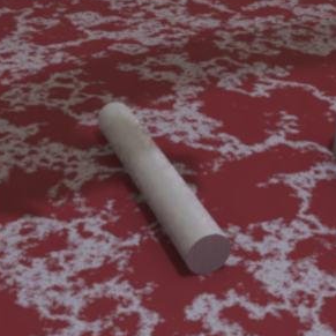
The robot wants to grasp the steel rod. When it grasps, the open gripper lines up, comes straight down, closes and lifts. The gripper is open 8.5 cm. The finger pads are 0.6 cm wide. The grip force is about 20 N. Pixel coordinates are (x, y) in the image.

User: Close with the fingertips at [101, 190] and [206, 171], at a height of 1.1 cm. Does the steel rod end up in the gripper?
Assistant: Yes
